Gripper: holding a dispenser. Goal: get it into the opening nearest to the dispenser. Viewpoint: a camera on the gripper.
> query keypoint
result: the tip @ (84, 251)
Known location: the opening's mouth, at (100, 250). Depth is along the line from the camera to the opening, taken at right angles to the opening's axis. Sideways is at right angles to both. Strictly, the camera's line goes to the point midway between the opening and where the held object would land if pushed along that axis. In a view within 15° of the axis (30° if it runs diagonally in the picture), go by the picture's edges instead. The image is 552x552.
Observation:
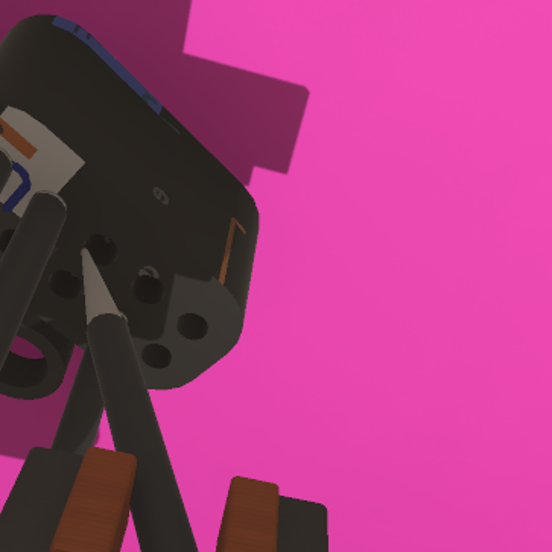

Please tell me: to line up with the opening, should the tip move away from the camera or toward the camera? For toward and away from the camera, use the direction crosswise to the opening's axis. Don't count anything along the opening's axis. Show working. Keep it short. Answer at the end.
Tip at (84, 251), opening at (100, 250)
Gap along the axis ≈ 5.8 mm
Pushed straight in, it lands at (91, 235)
Its miss has a component of 9.8 px toward the camera
Scale that way ≈ 4.2 px/mm
Offset = 9.8 / 4.2 = 2.3 mm
So: away

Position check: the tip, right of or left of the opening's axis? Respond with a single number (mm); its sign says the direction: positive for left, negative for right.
2.7

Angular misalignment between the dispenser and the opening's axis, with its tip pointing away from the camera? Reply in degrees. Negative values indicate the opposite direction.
14

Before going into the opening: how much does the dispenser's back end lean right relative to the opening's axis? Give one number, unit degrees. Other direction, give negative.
16
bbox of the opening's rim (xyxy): [82, 234, 118, 265]
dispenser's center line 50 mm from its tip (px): (127, 400)
